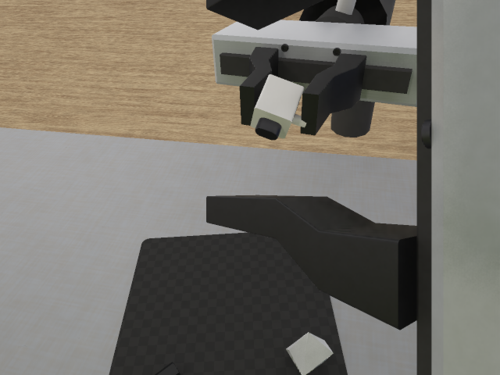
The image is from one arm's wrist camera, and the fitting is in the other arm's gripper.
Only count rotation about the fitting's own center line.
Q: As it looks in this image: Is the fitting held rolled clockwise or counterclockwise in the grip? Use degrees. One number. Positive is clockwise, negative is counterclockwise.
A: +19
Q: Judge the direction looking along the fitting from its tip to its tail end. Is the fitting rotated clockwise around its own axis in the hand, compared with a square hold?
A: yes
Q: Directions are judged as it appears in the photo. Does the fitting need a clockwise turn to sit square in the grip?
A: no
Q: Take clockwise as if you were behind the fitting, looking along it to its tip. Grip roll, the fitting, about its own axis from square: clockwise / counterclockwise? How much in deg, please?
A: counterclockwise, 19°
